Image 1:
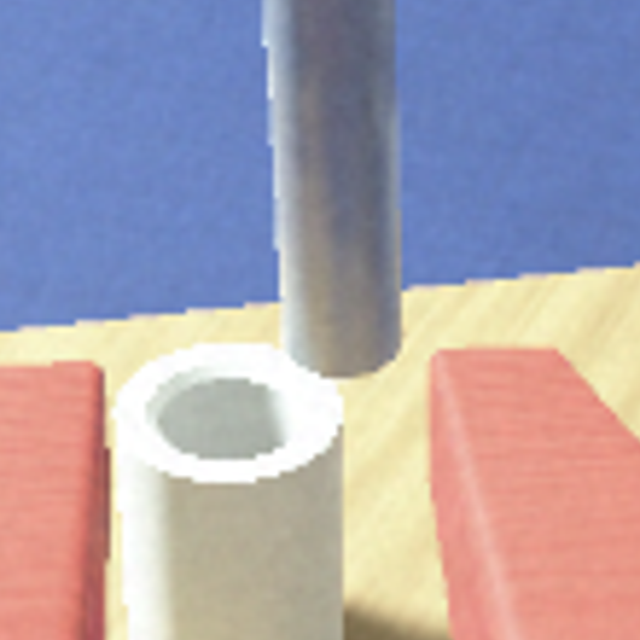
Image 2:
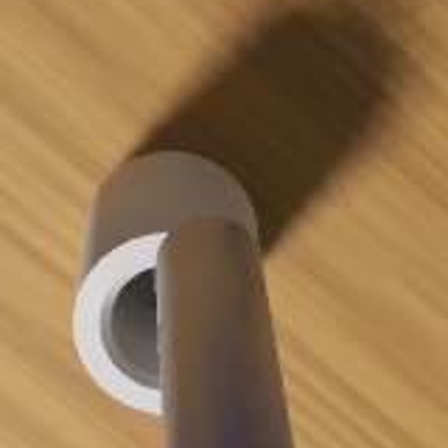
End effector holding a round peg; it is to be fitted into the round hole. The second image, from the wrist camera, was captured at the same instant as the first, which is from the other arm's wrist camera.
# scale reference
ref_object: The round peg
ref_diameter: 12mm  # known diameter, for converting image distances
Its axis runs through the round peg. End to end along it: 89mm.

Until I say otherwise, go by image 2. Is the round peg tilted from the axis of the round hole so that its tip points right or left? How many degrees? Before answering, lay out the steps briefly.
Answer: Tip at [207, 260]
30 mm back along its center line: [220, 378]
If it were straight, that would be at [212, 367]
The difference has a component of 7.7 px right
At about 10.15 px/mm, that's 7.7 / 10.15 = 0.8 mm
Its back end leans asin(0.8 / 30) = 2° that way, so its tip points left
=> left, 2°

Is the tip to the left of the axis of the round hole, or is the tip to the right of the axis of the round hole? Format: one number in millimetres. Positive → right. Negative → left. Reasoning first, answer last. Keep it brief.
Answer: Tip at [207, 260], round hole at [171, 326]
Gap along the axis ≈ 7.8 mm
Pushed straight in, it lands at [206, 237]
Its miss has a component of 37.5 px right
Scale that way ≈ 8.5 px/mm
Offset = 37.5 / 8.5 = 4.4 mm
=> 4.4

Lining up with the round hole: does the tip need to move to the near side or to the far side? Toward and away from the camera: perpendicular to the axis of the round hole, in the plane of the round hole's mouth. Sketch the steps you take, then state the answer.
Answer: Image 2: tip at [207, 260], round hole at [171, 326]
Image 1: tip at [343, 354], round hole at [228, 410]
Let g be the gap along the axis, d the offset away from image 2's camera, and s the offset to the right in image 2
s ≈ 4.4 mm
In image 2 it looks -7.3 mm out along the axis: 0.38 g + 0.93 d - 0.02 s = -7.3
In image 1 it looks 5.3 mm out along the axis: 0.8 g - 0.15 d - 0.58 s = 5.3
Solving: g = 7.8 mm, d = -10.9 mm
=> far side

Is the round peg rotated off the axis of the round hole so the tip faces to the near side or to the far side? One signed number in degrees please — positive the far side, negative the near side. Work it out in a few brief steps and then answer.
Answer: If it were straight, the round peg would be seen about 20° from end-on
It's seen about 23° from end-on
Its back end leans 23 - 20 = 3° to the far side, so its tip points to the near side
=> -3
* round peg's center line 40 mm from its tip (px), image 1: [329, 9]
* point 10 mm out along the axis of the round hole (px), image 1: [225, 330]
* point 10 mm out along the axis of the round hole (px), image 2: [171, 359]
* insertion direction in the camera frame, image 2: [-0.02, -0.48, 0.88]
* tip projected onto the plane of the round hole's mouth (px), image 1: [343, 415]

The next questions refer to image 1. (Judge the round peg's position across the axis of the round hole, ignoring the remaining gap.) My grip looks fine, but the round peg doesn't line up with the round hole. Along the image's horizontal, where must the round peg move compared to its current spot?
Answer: To the left of it.

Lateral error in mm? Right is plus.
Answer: 11.8 mm

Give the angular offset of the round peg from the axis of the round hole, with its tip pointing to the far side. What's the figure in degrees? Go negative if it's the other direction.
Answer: 2
